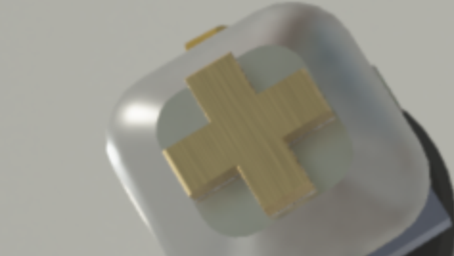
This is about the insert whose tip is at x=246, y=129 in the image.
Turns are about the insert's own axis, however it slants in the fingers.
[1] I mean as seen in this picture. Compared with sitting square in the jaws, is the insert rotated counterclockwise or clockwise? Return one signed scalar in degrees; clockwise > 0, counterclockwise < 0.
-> -2

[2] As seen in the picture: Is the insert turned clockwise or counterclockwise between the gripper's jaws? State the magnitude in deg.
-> 2° counterclockwise

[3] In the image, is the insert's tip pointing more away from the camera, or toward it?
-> toward

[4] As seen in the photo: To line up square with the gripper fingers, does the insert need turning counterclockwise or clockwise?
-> clockwise
